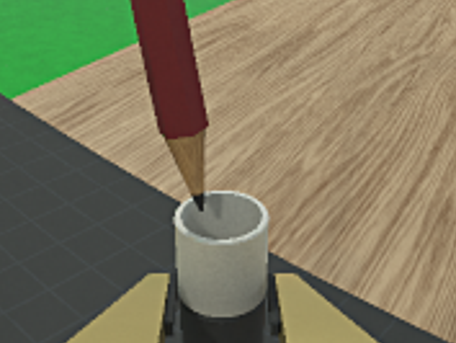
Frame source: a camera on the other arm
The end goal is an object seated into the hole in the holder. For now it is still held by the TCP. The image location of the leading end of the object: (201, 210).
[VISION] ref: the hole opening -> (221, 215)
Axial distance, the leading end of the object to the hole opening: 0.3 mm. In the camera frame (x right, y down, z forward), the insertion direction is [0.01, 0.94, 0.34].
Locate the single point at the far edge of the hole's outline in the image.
(220, 193)
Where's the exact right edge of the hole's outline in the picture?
(262, 214)
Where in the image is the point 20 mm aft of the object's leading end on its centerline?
(183, 128)
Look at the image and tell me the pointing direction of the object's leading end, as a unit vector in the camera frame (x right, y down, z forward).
[0.18, 0.95, 0.25]
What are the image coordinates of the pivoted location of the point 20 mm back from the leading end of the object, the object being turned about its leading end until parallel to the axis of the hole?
(199, 130)
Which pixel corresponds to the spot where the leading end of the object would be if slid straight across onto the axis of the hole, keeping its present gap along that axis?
(221, 214)
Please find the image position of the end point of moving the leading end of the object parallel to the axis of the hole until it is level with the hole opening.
(201, 211)
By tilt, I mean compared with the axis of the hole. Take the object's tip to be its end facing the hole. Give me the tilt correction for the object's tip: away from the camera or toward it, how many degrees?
Away from the camera, 6°
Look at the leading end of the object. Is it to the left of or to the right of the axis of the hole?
Left
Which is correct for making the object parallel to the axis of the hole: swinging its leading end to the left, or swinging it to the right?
Left
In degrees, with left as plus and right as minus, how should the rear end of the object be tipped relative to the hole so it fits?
-10°
